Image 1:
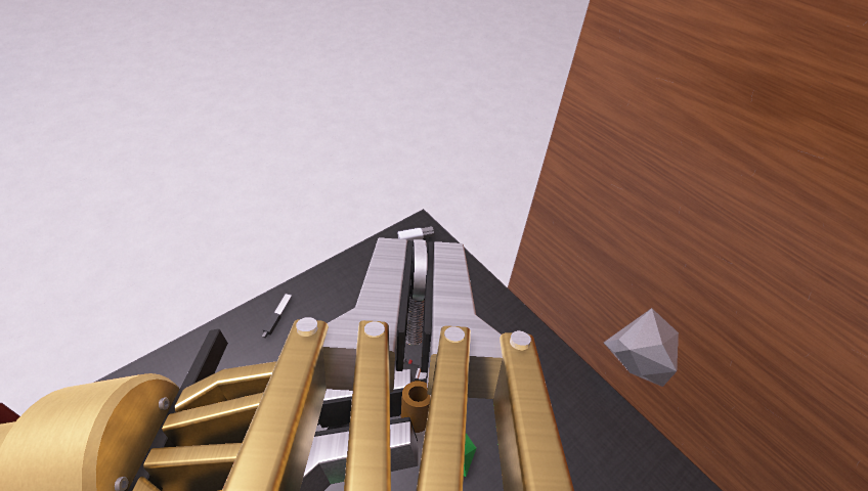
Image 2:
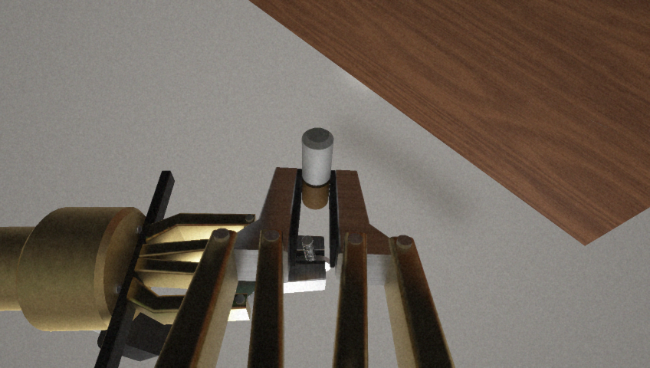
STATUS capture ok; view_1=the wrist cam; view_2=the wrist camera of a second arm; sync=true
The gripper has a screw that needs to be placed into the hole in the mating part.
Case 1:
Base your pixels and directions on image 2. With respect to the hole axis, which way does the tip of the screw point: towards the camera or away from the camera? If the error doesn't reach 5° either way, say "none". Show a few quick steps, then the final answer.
Tip at [307, 240]
20 mm back along its center line: [310, 258]
If it were straight, that would be at [306, 259]
The difference has a component of 0.4 px away from the camera
At about 1.64 px/mm, that's 0.4 / 1.64 = 0.2 mm
Its tail end leans asin(0.2 / 20) = 1° that way, so its tip points towards the camera
So: none
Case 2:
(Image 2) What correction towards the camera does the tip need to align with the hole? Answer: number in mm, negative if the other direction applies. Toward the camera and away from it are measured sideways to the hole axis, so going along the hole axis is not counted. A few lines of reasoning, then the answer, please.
Image 2: tip at [307, 240], hole at [315, 198]
Image 1: tip at [413, 340], hole at [418, 393]
Let g be the gap along the axis, d the offset away from image 2's camera, and s the offset to the right in image 2
s ≈ -3.2 mm
In image 2 it looks 21.0 mm out along the axis: 0.61 g - 0.79 d - 0.01 s = 21.0
In image 1 it looks -3.1 mm across the axis (right is positive): 1.0 d - 0.07 s = -3.1
Solving: g = 30.1 mm, d = -3.3 mm
So: -3.3
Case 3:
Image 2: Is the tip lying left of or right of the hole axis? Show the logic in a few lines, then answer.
Tip at [307, 240], hole at [315, 198]
Gap along the axis ≈ 30.1 mm
Pushed straight in, it lands at [307, 204]
Its miss has a component of 7.3 px left
Scale that way ≈ 2.26 px/mm
Offset = 7.3 / 2.26 = 3.2 mm
So: left
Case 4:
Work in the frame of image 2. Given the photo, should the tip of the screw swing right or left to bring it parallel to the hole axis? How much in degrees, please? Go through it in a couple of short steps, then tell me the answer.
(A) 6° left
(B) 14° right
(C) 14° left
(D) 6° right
Tip at [307, 240]
20 mm back along its center line: [310, 258]
If it were straight, that would be at [306, 259]
The difference has a component of 3.9 px right
At about 1.82 px/mm, that's 3.9 / 1.82 = 2.1 mm
Its tail end leans asin(2.1 / 20) = 6° that way, so its tip points left
So: D
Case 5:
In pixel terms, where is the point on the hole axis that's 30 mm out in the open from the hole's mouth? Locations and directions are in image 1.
[423, 333]
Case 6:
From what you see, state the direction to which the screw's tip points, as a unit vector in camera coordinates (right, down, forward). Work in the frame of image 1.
[-0.08, 0.89, 0.45]
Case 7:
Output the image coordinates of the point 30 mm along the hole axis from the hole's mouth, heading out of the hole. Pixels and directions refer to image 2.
[313, 234]
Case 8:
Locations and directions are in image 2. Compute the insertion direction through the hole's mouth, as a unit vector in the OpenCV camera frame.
[0.05, -0.64, -0.76]
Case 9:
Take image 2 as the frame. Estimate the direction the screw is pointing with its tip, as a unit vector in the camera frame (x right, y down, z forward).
[-0.06, -0.63, -0.77]
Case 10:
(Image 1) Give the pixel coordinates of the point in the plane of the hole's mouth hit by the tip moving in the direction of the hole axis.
[409, 400]
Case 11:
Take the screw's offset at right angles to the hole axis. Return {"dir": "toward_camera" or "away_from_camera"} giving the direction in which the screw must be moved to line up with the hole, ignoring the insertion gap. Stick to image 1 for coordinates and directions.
{"dir": "away_from_camera"}
